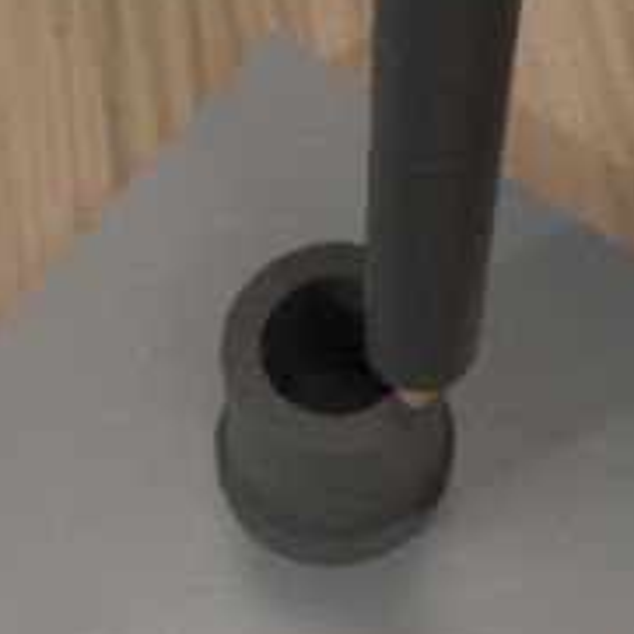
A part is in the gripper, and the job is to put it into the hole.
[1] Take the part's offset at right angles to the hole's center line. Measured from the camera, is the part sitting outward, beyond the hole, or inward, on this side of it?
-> Inward

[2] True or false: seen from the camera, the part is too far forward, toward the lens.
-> True

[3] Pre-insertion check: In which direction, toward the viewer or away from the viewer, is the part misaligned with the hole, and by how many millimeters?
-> Toward the viewer, 9.4 mm

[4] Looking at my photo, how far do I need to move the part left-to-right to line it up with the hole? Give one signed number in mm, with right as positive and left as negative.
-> -10.8 mm

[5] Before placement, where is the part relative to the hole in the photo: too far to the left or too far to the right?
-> It's too far to the right.
